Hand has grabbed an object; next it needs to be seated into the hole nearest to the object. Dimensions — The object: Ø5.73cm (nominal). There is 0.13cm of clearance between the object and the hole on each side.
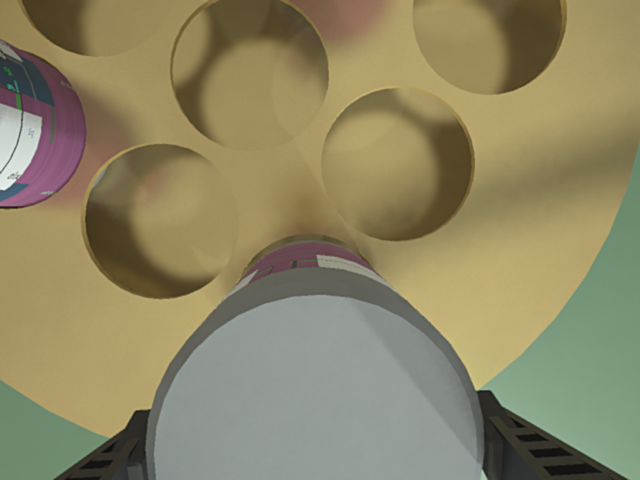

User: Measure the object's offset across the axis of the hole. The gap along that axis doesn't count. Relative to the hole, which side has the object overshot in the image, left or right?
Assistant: Right

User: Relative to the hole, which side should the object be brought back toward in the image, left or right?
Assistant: Left

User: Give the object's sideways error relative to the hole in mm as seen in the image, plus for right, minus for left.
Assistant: +0.7 mm
